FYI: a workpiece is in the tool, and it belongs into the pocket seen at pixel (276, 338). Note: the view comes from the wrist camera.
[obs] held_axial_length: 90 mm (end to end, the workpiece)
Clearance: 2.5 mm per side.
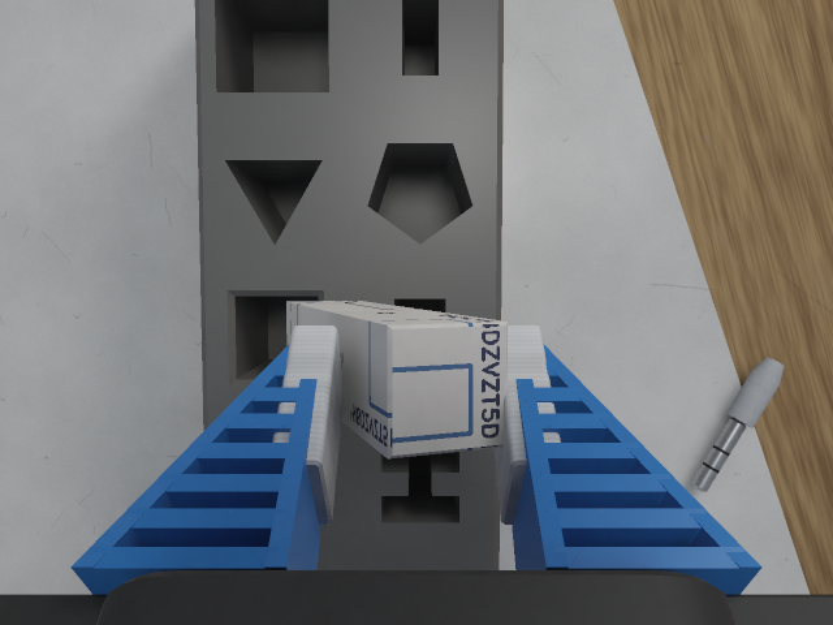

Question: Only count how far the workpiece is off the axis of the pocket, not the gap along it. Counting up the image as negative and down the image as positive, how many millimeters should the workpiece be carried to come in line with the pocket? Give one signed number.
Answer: +2.0 mm
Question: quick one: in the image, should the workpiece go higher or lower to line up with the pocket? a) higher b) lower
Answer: b
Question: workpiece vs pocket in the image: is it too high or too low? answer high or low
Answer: high
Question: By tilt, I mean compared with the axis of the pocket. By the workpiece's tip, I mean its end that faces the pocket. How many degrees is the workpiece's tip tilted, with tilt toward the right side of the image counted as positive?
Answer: -21°
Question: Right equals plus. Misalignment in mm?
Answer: 16.8 mm
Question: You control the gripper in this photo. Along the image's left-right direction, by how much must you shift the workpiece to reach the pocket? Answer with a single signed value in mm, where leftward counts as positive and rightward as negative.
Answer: +16.8 mm
